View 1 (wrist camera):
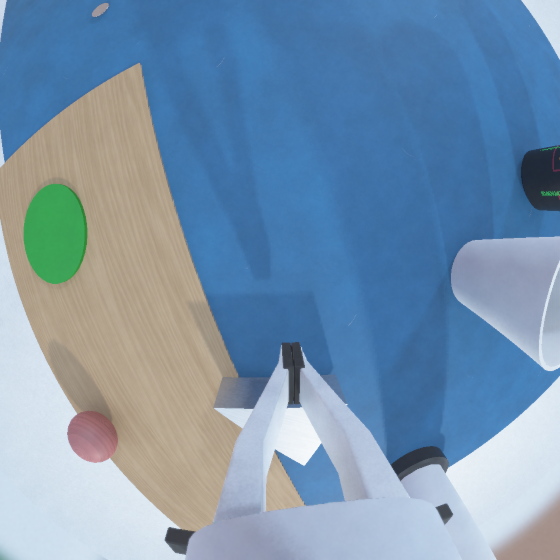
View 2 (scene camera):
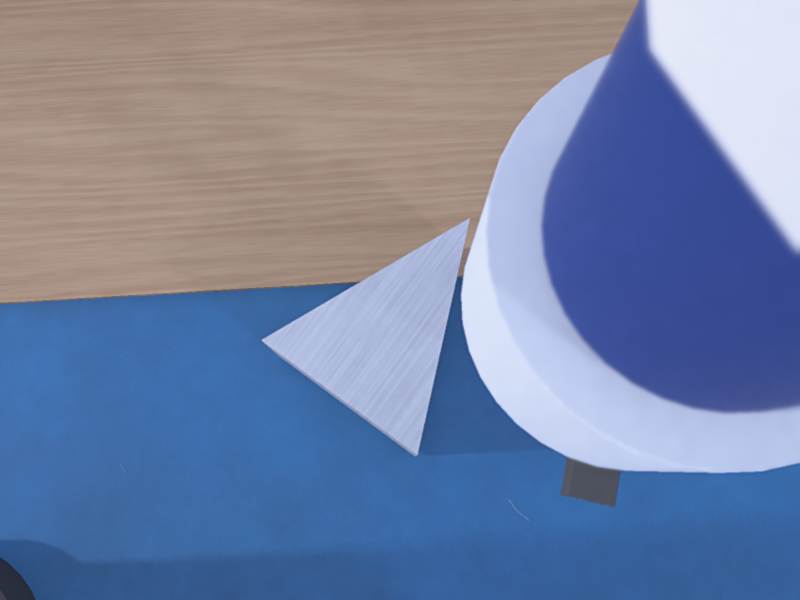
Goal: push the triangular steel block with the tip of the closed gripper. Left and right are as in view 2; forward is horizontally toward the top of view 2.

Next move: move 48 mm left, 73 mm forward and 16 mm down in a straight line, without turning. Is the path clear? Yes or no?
No
